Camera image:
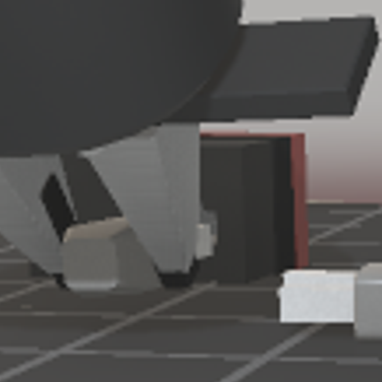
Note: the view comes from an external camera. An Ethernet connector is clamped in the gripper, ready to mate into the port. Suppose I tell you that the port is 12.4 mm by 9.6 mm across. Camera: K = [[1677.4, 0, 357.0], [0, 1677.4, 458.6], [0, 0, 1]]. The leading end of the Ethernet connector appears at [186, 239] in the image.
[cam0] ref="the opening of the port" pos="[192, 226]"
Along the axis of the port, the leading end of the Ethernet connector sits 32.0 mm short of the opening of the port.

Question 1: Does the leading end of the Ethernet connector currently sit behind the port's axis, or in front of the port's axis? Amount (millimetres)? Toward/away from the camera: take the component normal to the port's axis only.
In front, 13.8 mm
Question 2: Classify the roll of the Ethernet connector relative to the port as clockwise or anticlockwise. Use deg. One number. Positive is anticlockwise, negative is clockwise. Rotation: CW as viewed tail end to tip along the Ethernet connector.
2
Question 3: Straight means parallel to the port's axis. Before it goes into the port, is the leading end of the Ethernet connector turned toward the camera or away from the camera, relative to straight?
away
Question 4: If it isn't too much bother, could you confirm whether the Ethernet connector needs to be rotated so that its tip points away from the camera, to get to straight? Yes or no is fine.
No
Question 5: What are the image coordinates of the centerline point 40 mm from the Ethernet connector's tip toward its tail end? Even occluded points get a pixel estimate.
[104, 260]
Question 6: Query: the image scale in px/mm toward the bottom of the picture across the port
4.3
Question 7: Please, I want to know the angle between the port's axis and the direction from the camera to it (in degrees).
27 degrees
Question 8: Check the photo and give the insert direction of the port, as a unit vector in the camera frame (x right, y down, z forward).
[0.34, -0.24, 0.91]
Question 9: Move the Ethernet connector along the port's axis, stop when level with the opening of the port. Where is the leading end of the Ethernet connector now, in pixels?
[247, 223]
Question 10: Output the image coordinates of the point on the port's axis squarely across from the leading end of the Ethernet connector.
[128, 243]
